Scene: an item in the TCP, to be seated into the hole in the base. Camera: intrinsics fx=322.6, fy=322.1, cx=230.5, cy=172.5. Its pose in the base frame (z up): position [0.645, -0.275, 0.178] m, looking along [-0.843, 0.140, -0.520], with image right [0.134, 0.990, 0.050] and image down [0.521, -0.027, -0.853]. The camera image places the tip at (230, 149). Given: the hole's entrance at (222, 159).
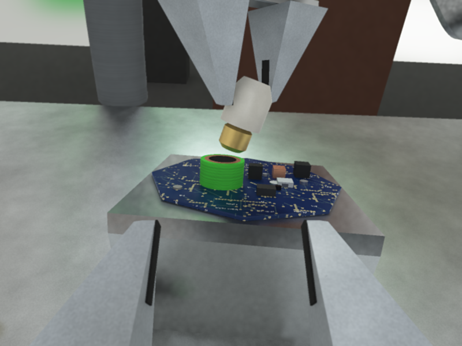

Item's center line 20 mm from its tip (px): (244, 114)
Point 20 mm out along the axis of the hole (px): (224, 125)
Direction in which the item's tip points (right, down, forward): [-0.35, 0.90, 0.26]
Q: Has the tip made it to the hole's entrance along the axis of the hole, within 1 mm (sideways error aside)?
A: No
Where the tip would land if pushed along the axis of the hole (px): (229, 164)
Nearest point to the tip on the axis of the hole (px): (223, 144)
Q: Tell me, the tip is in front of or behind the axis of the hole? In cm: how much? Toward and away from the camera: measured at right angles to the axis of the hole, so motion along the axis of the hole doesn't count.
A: Unclear from this view: somewhere between 1.5 cm in front and 0.3 cm in front. A closer look or another angle would help.
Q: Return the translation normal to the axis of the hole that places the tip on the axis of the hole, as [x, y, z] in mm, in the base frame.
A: [-11.0, -2.7, -2.8]
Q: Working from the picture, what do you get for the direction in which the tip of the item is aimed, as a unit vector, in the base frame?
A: [0.21, -0.34, -0.92]
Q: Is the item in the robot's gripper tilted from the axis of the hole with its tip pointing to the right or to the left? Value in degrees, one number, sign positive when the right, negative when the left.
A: -17
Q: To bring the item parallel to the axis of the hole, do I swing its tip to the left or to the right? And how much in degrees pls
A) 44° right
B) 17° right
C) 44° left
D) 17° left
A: B
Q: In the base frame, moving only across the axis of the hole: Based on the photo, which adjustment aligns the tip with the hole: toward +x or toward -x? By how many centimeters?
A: Hard to tell from this view: probably between 1.4 cm -x and 0.4 cm -x. I'd look again from closer, or from another side.
